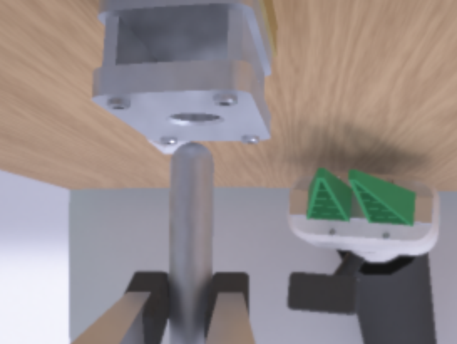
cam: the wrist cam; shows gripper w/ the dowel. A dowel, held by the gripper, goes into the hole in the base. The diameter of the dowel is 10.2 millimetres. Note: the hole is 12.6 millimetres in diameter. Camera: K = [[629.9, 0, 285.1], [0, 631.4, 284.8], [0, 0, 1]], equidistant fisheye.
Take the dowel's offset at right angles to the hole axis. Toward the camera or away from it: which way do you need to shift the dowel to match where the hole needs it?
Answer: Away

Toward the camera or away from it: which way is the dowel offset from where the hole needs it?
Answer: Toward
